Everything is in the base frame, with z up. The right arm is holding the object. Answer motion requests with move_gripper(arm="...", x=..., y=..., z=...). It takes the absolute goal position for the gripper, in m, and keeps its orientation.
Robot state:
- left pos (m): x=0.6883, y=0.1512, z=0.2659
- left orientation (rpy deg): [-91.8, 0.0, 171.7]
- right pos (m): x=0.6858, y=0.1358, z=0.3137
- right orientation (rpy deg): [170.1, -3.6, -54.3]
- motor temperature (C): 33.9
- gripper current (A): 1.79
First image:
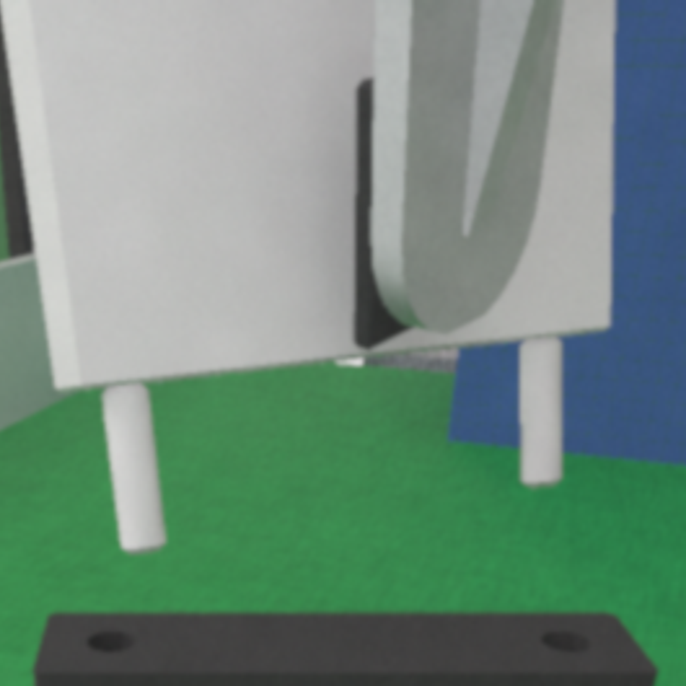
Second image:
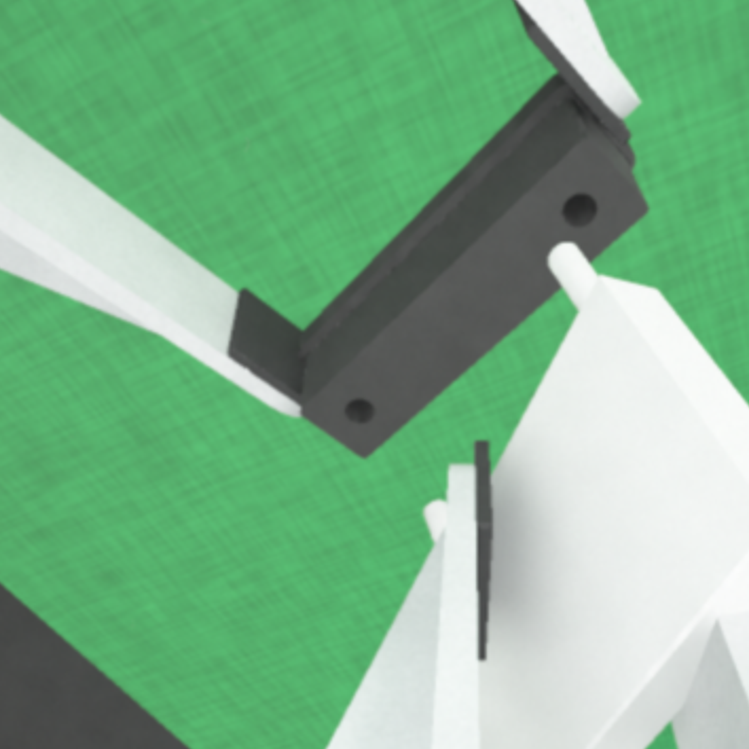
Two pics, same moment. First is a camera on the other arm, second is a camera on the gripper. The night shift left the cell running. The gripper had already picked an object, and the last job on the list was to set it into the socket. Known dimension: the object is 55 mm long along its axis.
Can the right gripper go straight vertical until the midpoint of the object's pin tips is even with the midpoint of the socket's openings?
move_gripper(arm="right", x=0.6858, y=0.1358, z=0.3033)
